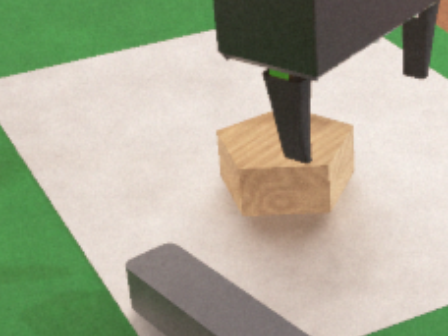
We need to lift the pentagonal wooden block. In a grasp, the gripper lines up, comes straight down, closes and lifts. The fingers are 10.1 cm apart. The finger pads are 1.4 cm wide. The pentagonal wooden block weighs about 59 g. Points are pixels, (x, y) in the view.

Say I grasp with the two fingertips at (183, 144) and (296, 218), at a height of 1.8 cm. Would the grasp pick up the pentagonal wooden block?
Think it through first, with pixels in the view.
Way in: clear.
The fingers overlap it by 1.0 cm from their tips.
They meet a corner or a slope.
That's too steep for friction to hold.
Answer: No.
